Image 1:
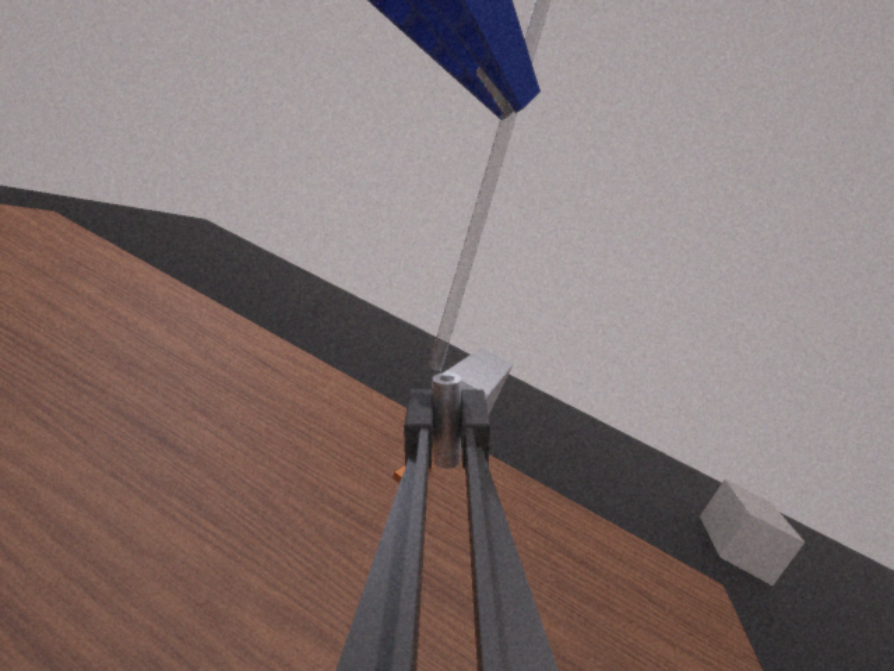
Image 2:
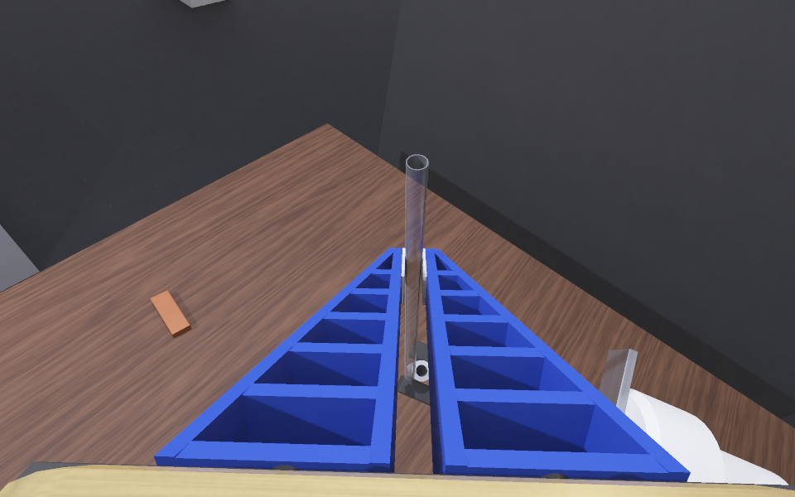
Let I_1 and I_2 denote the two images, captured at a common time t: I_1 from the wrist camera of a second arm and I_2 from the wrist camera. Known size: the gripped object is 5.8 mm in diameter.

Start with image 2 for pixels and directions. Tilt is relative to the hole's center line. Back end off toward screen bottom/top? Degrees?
Toward screen top, 20°

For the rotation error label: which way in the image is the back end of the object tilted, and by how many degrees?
Left, 4°

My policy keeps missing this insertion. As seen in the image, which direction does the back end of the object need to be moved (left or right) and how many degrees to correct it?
Right, 4 degrees

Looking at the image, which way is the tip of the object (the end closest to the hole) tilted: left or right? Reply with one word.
right

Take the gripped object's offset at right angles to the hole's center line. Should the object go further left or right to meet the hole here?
right

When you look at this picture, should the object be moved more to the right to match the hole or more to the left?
right

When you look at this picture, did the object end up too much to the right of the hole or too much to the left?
left

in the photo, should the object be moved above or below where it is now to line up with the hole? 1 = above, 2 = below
1

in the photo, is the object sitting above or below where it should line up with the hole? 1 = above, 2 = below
2
